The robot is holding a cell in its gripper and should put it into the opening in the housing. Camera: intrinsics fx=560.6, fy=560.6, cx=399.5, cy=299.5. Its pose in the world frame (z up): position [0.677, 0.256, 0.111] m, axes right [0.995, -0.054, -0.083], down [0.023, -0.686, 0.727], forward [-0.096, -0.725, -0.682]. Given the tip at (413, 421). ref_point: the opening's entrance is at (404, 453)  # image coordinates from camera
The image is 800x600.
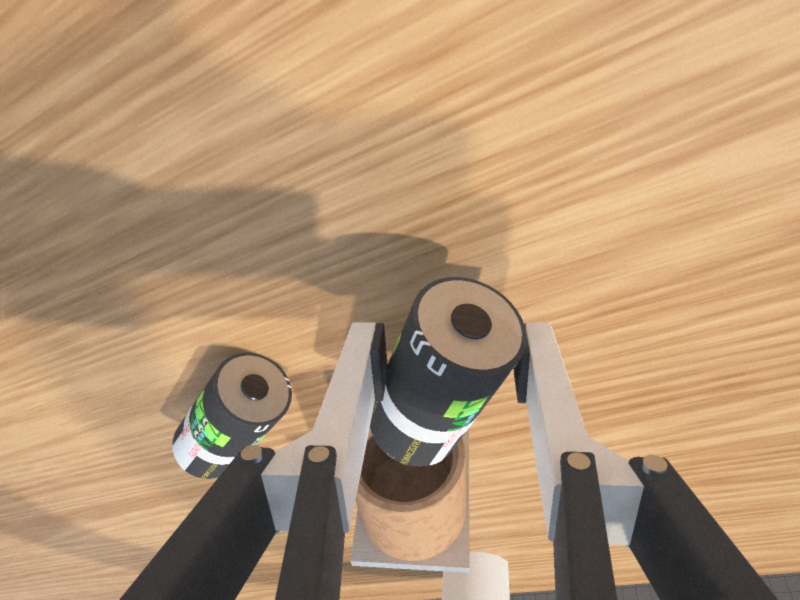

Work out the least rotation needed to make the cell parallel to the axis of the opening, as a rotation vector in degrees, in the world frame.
[-3, 0, 19]

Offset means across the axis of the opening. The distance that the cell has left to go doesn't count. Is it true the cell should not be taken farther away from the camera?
Yes

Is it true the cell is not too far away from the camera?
No

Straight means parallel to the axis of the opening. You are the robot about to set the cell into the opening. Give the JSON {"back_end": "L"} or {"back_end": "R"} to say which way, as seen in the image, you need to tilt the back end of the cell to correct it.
{"back_end": "L"}

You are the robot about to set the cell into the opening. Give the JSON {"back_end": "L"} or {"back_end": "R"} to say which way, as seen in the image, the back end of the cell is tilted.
{"back_end": "R"}

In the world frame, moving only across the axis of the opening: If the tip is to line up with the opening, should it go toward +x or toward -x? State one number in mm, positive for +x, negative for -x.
-3.9

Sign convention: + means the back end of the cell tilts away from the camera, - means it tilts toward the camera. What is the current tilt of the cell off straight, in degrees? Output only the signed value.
-7

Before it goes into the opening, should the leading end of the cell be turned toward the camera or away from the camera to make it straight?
toward

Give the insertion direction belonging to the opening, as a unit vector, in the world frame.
[0.03, -1.00, 0.00]

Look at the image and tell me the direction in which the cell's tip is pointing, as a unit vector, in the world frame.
[-0.29, -0.95, -0.05]
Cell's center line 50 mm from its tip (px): (457, 344)
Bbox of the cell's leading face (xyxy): [368, 381, 457, 466]
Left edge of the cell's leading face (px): (368, 422)
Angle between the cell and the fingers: 72°
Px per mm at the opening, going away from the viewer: 2.5
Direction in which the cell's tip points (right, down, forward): [-0.24, 0.61, 0.76]
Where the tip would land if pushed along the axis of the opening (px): (416, 441)
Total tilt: 19°
